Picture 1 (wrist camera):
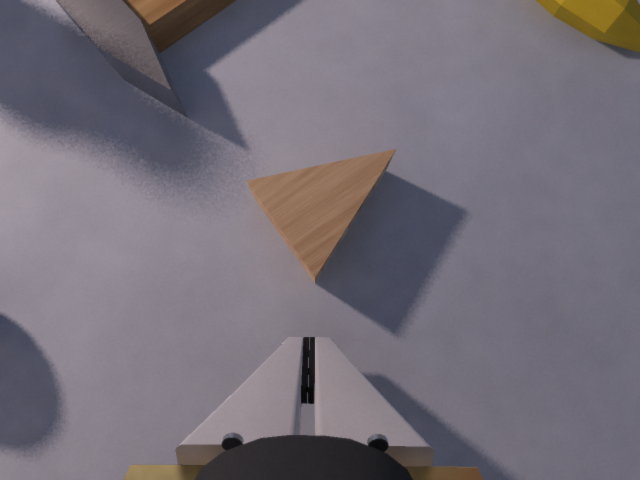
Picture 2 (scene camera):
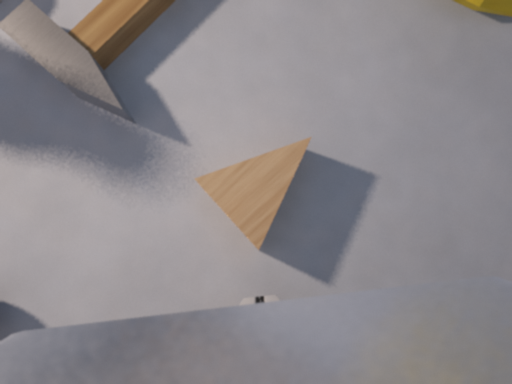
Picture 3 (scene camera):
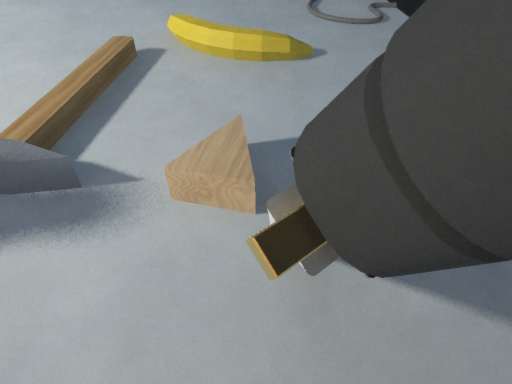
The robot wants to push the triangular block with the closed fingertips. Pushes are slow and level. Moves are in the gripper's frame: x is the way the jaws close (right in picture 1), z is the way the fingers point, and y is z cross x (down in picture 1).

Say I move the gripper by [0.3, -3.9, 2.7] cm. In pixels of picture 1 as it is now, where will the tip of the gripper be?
[317, 235]

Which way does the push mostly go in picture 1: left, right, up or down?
up

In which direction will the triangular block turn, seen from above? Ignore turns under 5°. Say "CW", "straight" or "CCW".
straight

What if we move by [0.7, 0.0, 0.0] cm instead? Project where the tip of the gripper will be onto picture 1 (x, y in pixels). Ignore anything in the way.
[326, 344]
